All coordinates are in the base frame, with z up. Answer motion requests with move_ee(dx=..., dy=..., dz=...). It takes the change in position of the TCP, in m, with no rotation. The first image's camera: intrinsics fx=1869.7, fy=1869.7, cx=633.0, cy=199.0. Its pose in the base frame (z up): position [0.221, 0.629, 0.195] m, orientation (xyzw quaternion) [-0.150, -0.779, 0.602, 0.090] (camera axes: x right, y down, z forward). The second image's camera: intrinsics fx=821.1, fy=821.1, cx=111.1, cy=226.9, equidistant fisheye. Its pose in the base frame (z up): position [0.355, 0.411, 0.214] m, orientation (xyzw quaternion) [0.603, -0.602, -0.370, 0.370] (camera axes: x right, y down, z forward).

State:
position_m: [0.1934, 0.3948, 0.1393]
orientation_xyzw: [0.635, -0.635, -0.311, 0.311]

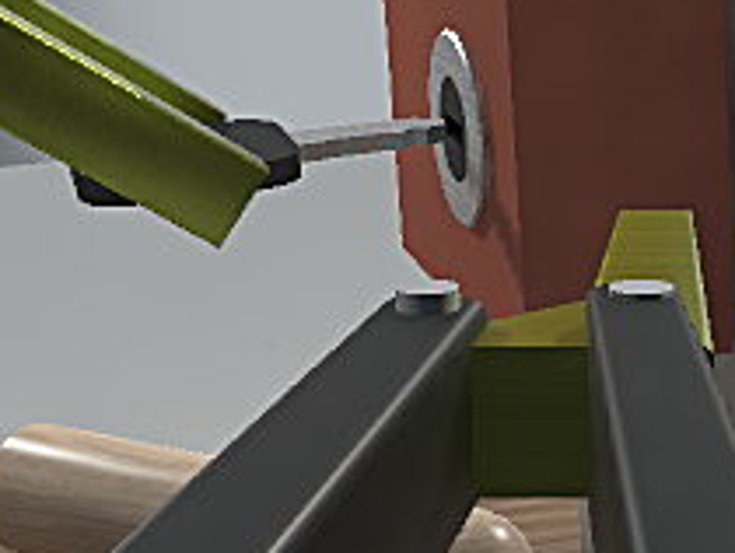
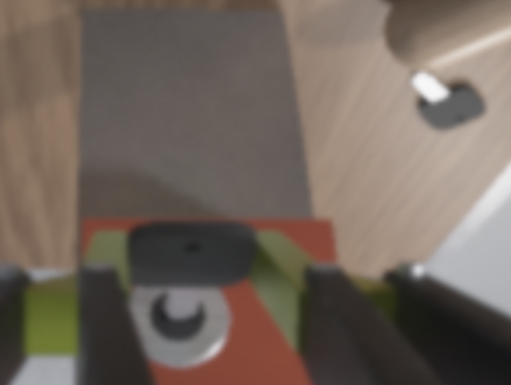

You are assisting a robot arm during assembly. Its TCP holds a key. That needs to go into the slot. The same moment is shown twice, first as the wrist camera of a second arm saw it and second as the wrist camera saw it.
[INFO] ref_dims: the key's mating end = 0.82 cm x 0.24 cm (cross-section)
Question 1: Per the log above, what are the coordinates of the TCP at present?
[0.1934, 0.3948, 0.1393]
